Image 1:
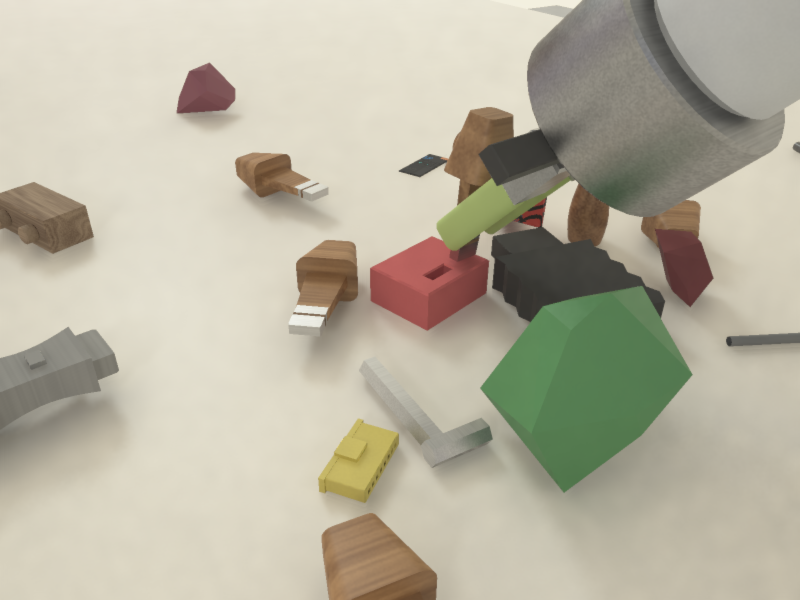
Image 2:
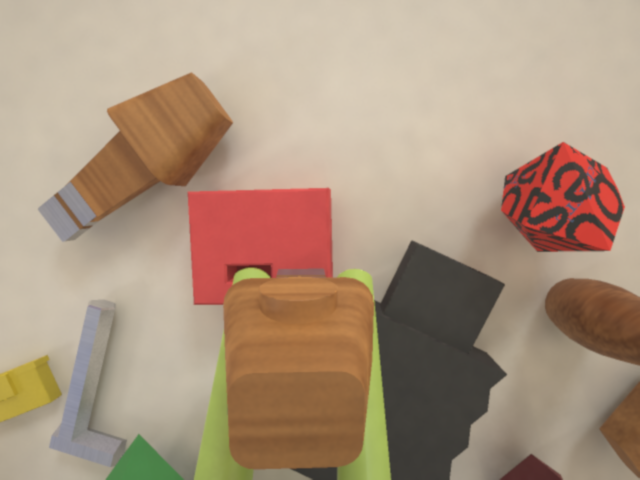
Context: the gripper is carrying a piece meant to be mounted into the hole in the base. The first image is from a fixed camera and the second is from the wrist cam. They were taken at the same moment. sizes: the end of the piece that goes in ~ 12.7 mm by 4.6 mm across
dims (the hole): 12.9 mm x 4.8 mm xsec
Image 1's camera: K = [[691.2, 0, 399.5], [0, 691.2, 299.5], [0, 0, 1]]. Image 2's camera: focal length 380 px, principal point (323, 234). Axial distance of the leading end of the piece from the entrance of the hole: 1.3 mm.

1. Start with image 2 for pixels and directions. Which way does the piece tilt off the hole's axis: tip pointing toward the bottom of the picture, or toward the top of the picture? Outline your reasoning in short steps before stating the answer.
Tip at (301, 276)
50 mm back along its center line: (298, 366)
If it were straight, that would be at (261, 342)
The difference has a component of 23.9 px toward the bottom of the picture
At about 6.5 px/mm, that's 23.9 / 6.5 = 3.7 mm
Its tail end leans asin(3.7 / 50) = 4° that way, so its tip points toward the top of the picture
=> up
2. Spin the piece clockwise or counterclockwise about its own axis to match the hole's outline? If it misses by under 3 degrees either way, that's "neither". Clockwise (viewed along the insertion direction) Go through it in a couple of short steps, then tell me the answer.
Across its tip, its midline runs from (279, 276) to (322, 276)
Matched to the hole, that would run from (279, 277) to (322, 275)
So it's rolled about 2° clockwise
=> neither
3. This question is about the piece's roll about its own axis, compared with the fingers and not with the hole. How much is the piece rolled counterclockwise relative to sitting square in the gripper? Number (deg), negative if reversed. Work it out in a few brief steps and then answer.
Across its tip, its midline runs from (279, 276) to (322, 276)
Square in the fingers, that would run from (279, 276) to (322, 276)
So it's rolled about 0°
=> 0
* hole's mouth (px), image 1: (438, 271)
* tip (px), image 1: (462, 256)
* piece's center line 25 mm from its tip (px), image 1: (473, 203)
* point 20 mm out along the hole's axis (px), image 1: (440, 228)
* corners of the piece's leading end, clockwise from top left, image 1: (449, 257), (467, 251), (475, 255), (457, 262)
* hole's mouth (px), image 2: (248, 273)
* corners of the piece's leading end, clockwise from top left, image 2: (279, 268), (322, 268), (322, 283), (279, 283)
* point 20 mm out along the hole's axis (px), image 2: (226, 290)
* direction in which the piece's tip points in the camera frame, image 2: [-0.05, -0.16, 0.99]
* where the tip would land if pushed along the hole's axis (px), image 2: (301, 275)
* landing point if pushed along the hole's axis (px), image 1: (462, 259)
